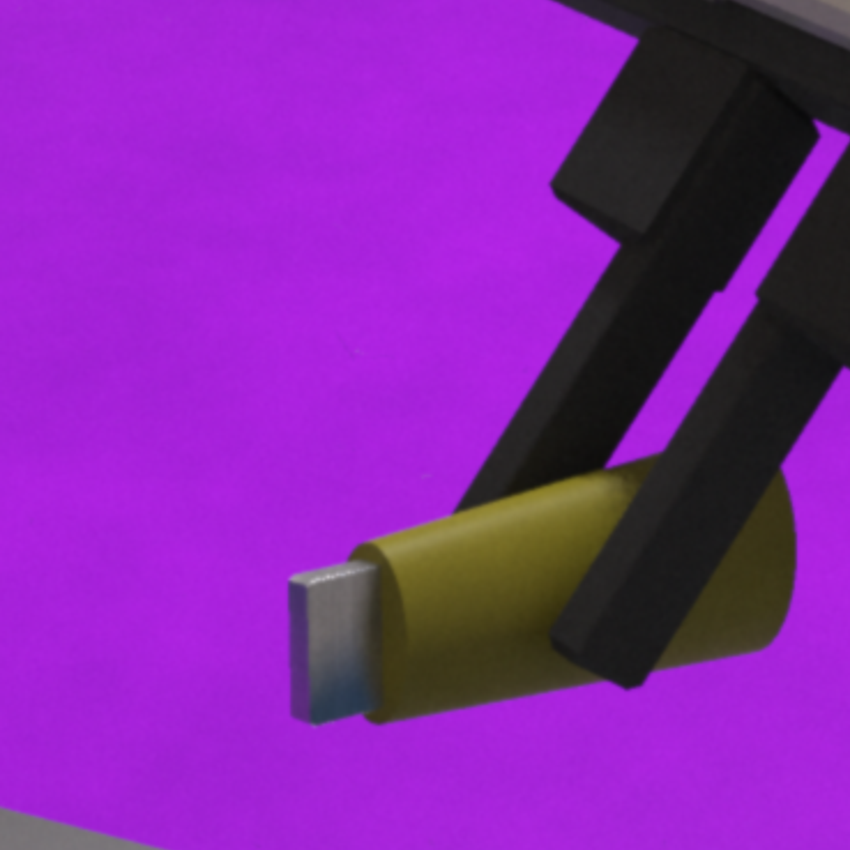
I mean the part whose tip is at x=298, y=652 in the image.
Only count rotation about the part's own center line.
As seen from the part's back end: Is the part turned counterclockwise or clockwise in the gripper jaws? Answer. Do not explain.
Clockwise
